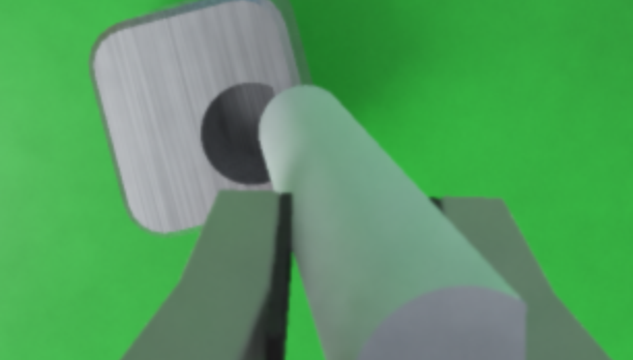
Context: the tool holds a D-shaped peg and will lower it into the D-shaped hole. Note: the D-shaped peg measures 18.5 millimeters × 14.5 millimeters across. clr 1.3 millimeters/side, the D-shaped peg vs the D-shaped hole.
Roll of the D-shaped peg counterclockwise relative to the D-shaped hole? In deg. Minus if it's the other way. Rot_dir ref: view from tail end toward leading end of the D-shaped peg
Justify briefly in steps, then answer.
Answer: Across its leading end, its midline runs from (269, 131) to (340, 130)
Matched to the D-shaped hole, that would run from (270, 141) to (338, 121)
So it's rolled about 16° clockwise
So: -16
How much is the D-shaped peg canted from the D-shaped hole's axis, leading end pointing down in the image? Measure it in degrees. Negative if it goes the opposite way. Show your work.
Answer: Leading end at (304, 131)
50 mm back along its center line: (348, 207)
If it were straight, that would be at (294, 213)
The difference has a component of 5.1 px up in the image
At about 7.12 px/mm, that's 5.1 / 7.12 = 0.7 mm
Its tail end leans asin(0.7 / 50) = 1° that way, so its leading end points down in the image
So: 1
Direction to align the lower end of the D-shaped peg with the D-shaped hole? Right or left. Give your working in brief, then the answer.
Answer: Leading end at (304, 131), D-shaped hole at (251, 133)
Gap along the axis ≈ 1.1 mm
Pushed straight in, it lands at (304, 129)
Its miss has a component of 53.3 px right
Scale that way ≈ 4.89 px/mm
Offset = 53.3 / 4.89 = 10.9 mm
So: left
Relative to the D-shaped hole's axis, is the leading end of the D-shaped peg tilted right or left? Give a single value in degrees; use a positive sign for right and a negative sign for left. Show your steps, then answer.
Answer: Leading end at (304, 131)
50 mm back along its center line: (348, 207)
If it were straight, that would be at (294, 213)
The difference has a component of 53.8 px right
At about 7.12 px/mm, that's 53.8 / 7.12 = 7.6 mm
Its tail end leans asin(7.6 / 50) = 9° that way, so its leading end points left
So: -9
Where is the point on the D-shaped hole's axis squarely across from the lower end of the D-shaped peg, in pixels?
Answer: (251, 135)
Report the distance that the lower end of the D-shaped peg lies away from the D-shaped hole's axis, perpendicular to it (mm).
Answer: 10.9
